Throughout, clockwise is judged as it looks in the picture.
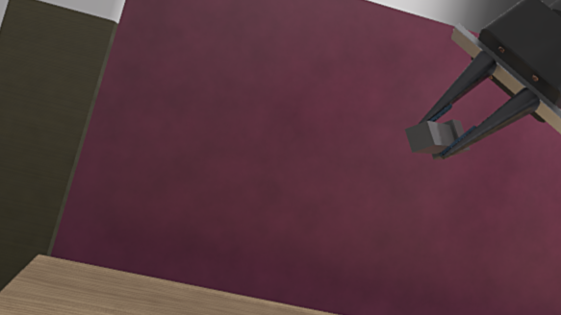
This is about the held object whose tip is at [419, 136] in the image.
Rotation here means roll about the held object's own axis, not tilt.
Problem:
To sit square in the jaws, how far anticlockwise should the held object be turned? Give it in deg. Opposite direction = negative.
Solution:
+29
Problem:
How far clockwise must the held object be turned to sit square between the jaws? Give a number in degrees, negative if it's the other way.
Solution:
-29
